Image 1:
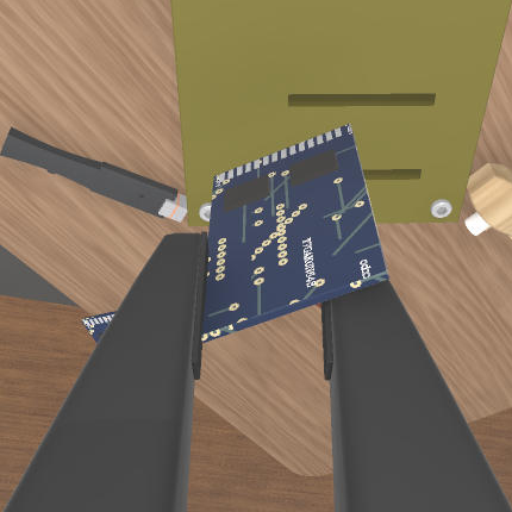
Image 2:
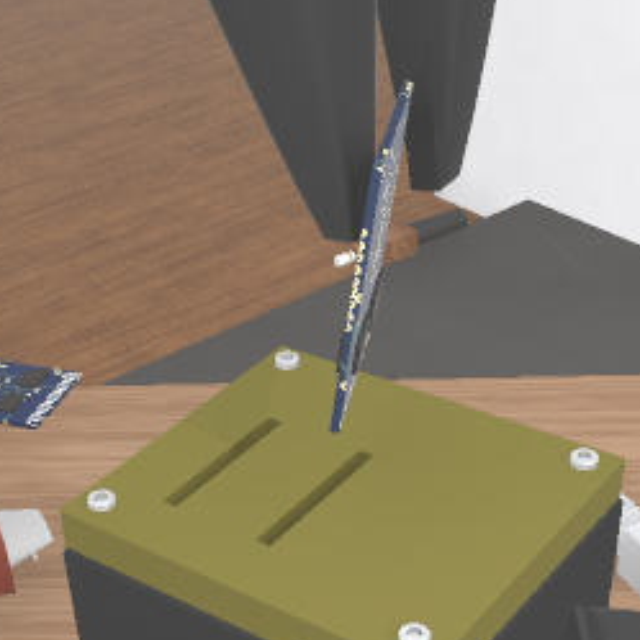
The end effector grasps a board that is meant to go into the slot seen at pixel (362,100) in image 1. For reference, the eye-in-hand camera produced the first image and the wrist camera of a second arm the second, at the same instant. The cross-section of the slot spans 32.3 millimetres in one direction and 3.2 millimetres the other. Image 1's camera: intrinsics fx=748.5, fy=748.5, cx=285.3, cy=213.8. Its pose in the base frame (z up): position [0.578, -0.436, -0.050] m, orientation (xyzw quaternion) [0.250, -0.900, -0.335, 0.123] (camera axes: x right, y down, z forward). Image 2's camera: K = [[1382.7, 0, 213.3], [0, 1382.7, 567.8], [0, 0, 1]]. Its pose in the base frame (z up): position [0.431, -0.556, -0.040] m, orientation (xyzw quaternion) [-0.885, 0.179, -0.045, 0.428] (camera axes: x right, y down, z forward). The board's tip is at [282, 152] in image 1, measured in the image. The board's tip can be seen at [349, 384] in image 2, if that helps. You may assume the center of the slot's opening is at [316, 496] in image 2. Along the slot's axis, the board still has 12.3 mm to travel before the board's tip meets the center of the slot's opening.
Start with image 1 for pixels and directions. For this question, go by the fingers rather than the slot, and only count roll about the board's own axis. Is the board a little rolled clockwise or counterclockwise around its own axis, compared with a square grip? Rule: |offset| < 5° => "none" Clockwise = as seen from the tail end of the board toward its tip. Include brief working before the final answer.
Across its tip, its midline runs from [215, 178] to [351, 126]
Square in the fingers, that would run from [208, 152] to [355, 153]
So it's rolled about 24° counterclockwise
So: Counterclockwise

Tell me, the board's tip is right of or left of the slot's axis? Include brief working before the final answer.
Tip at [282, 152], slot at [362, 100]
Gap along the axis ≈ 12.3 mm
Pushed straight in, it lands at [279, 119]
Its miss has a component of 84.7 px left
Scale that way ≈ 4.56 px/mm
Offset = 84.7 / 4.56 = 18.6 mm
So: Left

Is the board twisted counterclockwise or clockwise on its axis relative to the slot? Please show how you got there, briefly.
Across its tip, its midline runs from [215, 178] to [351, 126]
Matched to the slot, that would run from [208, 152] to [355, 153]
So it's rolled about 24° counterclockwise
So: Counterclockwise

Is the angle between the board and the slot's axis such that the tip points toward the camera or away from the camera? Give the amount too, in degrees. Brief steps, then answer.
Tip at [282, 152]
50 mm back along its center line: [292, 305]
If it were straight, that would be at [298, 342]
The difference has a component of 34.4 px toward the camera
At about 4.17 px/mm, that's 34.4 / 4.17 = 8.2 mm
Its tail end leans asin(8.2 / 50) = 9° that way, so its tip points away from the camera
So: Away, 9°

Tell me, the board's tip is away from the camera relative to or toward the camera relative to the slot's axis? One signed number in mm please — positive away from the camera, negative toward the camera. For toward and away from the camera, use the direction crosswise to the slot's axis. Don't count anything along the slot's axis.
1.4

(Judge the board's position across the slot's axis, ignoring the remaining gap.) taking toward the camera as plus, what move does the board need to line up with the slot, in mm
+1.4 mm
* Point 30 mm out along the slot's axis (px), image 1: [382, 187]
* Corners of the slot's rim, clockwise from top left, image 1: [288, 94], [436, 93], [433, 105], [288, 106]
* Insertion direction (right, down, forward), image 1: [-0.05, -0.66, 0.74]
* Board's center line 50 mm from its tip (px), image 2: [393, 126]
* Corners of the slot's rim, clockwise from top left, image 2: [255, 540], [359, 450], [373, 455], [269, 546]
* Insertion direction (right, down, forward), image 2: [0.07, 0.77, 0.63]
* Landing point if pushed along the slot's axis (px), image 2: [350, 440]

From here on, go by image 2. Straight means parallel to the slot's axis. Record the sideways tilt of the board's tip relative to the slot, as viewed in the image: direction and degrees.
Left, 8°

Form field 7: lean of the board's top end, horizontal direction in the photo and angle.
Right, 8°
